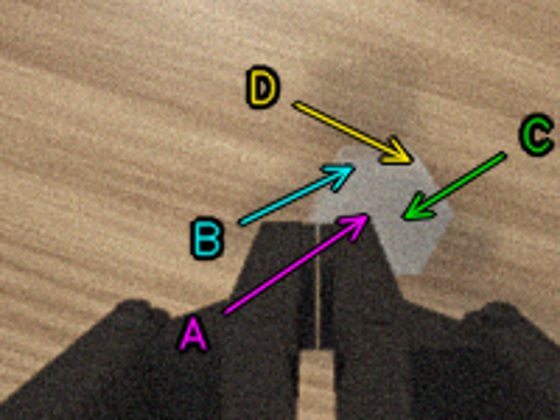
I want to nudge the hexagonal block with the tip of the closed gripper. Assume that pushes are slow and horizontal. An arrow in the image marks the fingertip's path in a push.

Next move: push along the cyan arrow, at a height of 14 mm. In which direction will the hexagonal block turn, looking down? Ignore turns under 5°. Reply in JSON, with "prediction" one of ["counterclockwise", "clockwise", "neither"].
{"prediction": "clockwise"}
